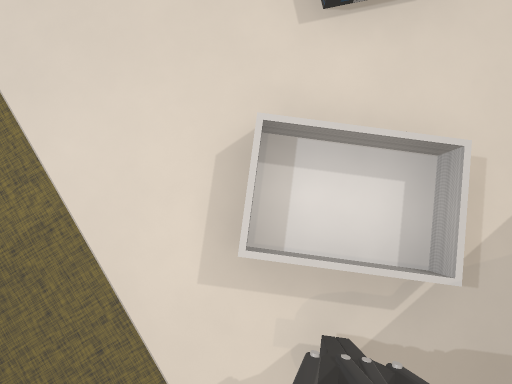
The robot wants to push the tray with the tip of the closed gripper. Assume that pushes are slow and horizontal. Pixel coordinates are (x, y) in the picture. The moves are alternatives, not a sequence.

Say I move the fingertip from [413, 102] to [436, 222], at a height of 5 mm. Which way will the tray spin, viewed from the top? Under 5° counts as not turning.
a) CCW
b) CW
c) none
b

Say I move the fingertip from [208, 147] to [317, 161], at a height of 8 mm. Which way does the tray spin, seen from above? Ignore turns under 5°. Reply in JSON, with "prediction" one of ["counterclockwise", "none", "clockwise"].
{"prediction": "clockwise"}

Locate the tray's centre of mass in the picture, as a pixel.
[346, 199]

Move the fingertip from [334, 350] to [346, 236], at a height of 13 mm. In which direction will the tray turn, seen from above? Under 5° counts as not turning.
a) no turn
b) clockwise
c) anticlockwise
a

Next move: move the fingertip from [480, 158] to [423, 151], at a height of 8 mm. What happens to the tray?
It slides, and turns counterclockwise by about 10° (seen from above).

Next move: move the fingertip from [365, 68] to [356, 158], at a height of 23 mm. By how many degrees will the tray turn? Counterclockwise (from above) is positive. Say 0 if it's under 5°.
0

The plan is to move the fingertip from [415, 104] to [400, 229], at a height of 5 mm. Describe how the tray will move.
It slides, and turns clockwise by about 35° (seen from above).

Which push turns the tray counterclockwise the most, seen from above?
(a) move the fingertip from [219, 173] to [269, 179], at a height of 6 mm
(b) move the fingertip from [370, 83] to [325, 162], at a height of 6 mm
(b)

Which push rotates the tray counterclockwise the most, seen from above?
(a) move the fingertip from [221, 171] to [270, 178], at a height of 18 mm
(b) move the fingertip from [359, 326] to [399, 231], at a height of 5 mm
(b)
